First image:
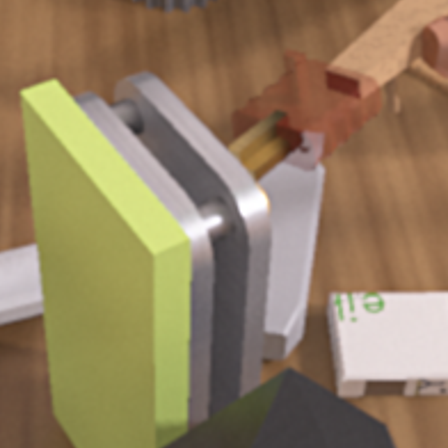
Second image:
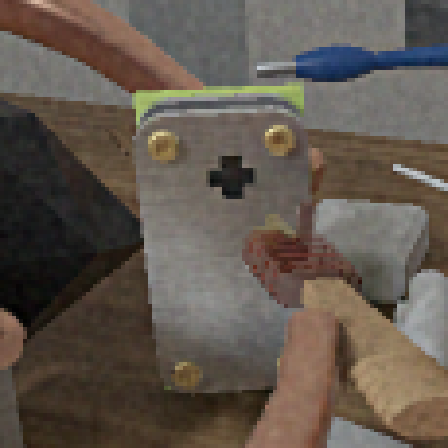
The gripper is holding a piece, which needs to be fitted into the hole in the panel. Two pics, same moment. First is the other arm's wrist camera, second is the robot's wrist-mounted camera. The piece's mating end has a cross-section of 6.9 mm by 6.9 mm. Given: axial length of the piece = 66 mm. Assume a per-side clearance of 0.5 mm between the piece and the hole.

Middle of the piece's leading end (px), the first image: [236, 169]
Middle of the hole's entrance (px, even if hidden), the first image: [192, 190]
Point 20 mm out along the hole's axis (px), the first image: [315, 138]
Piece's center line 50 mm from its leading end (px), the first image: [427, 15]
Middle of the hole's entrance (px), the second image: [231, 177]
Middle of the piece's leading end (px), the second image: [268, 231]
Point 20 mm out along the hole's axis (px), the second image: [233, 221]
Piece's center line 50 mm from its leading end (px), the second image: [384, 359]
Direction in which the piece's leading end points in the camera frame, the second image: [-0.43, -0.36, 0.83]
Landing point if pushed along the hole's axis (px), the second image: [266, 206]
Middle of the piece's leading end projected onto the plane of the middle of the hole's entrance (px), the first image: [167, 198]
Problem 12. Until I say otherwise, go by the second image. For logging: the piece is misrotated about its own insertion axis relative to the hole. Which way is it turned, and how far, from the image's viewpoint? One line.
clockwise 12 degrees
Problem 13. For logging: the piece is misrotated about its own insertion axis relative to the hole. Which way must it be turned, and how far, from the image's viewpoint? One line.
counterclockwise 12 degrees
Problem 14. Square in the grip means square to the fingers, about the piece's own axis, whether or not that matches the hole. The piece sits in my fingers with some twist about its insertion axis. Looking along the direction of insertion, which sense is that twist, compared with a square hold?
Clockwise
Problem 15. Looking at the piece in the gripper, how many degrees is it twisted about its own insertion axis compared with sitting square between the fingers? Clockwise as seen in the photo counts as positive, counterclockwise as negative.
12°
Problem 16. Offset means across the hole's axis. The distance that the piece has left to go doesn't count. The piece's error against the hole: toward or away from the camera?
Away
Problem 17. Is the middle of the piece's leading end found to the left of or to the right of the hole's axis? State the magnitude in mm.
Right, 6.1 mm
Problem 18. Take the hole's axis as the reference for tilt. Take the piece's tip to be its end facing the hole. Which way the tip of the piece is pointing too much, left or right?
It points too much to the left.
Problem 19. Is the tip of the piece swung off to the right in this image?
No.
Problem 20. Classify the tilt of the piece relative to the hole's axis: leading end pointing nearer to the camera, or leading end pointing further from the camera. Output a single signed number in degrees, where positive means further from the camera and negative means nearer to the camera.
1
